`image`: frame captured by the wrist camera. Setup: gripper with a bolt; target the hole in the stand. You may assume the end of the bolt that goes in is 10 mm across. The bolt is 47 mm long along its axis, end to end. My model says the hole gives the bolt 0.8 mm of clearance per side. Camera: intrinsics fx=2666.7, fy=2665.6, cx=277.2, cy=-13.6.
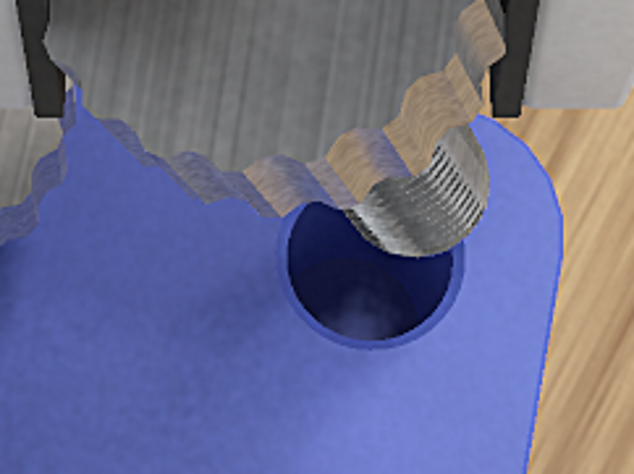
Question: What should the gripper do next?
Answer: Tilt the bolt's top 15 degrees to the right, pivoting on its bottom. Shift the bolt 2.7 mm to the left and 2.9 mm toward the bottom of the picture. Then guide it straight in.
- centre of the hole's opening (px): [370, 255]
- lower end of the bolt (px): [419, 188]
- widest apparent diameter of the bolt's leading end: 143 px
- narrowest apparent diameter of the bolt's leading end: 136 px
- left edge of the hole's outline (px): [287, 255]
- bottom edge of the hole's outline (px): [371, 338]
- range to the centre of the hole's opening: 18.5 cm
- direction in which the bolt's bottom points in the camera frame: [0.22, 0.33, 0.92]
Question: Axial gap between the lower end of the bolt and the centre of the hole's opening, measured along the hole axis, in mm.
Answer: Hard to tell from nearly end-on: probably 0 to 12 mm. A look from the side would settle it.
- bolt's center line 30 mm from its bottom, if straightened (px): [467, 58]
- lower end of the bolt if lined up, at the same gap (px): [379, 230]
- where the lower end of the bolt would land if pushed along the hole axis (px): [408, 215]
